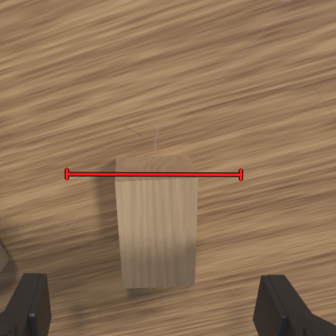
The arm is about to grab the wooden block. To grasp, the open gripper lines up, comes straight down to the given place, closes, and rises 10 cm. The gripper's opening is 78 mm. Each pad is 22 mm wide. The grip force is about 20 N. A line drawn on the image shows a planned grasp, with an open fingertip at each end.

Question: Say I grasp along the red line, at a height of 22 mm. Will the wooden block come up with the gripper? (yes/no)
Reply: yes
